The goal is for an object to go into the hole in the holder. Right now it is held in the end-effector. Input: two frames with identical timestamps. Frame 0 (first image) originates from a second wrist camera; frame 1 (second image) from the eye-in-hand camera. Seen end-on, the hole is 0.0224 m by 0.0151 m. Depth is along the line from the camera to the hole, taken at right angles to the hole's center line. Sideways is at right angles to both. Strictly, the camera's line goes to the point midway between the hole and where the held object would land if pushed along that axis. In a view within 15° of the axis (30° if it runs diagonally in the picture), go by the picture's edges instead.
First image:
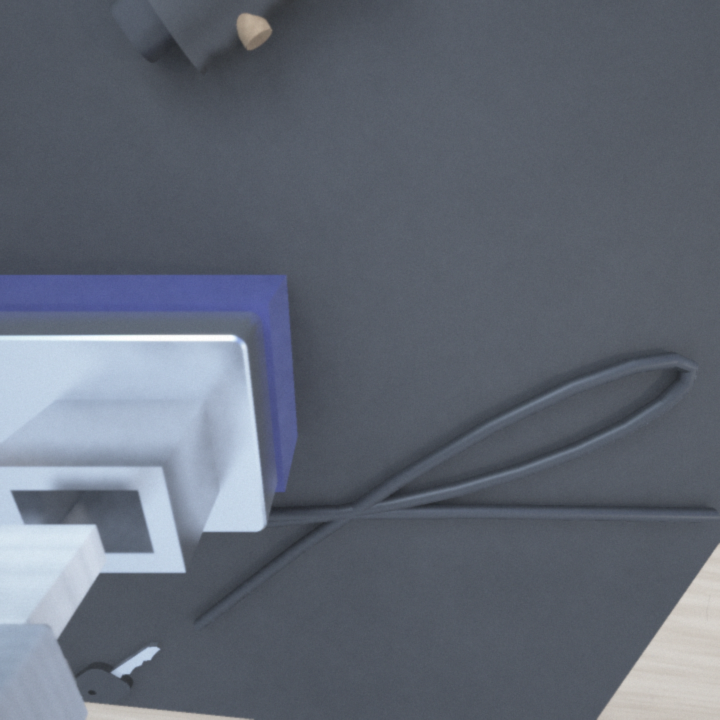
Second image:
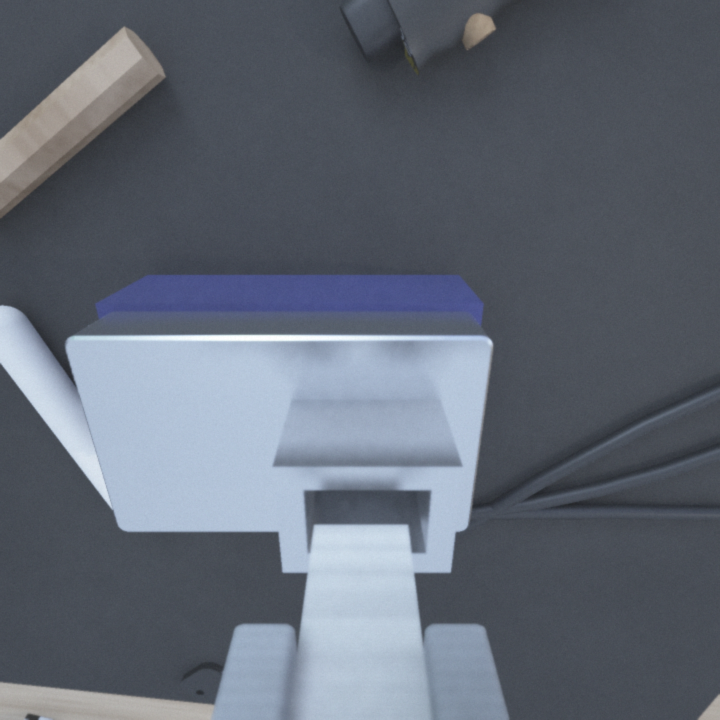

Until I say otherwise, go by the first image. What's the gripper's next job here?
It's lined up and straight, so guide it straight in.
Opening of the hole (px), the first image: [85, 522]
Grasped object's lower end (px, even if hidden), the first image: [59, 539]
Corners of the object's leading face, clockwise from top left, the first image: [13, 524], [94, 525], [103, 552], [24, 552]
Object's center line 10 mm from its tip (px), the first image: [17, 591]
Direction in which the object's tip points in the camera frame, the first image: [0.01, -0.41, 0.91]
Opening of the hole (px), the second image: [367, 522]
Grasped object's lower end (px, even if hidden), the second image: [361, 539]
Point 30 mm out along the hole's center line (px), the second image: [370, 708]
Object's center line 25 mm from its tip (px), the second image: [360, 703]
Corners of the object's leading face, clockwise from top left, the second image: [320, 524], [401, 525], [400, 552], [321, 552]
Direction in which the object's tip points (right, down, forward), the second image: [0.01, -0.41, 0.91]
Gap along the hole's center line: 5.2 mm
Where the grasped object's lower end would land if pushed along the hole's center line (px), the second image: [361, 516]
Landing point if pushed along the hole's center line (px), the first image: [76, 516]
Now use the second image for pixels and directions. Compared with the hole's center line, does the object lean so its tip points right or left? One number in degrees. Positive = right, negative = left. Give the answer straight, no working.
0
